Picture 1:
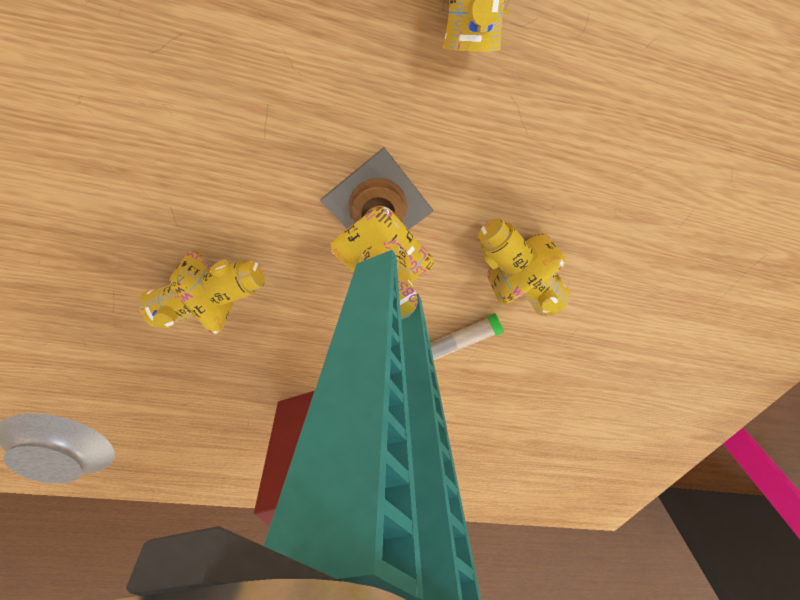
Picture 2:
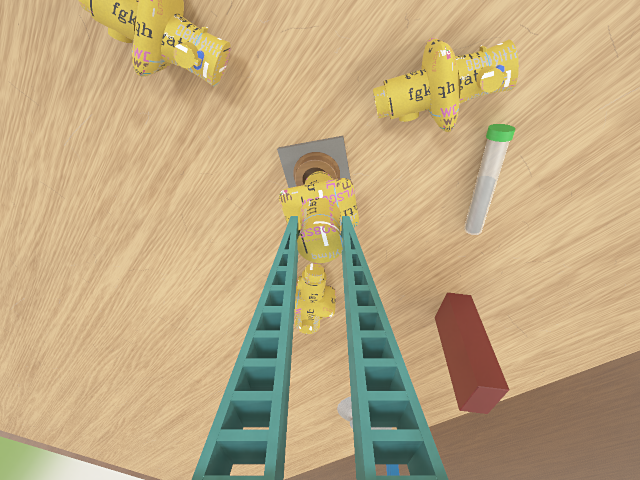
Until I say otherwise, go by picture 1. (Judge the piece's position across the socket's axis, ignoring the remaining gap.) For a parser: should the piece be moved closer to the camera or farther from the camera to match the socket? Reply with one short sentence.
It should be moved closer to the camera.
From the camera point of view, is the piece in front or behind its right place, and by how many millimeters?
Behind, 3.0 mm
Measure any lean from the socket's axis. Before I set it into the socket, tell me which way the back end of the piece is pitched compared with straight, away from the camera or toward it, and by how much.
Away from the camera by 4°
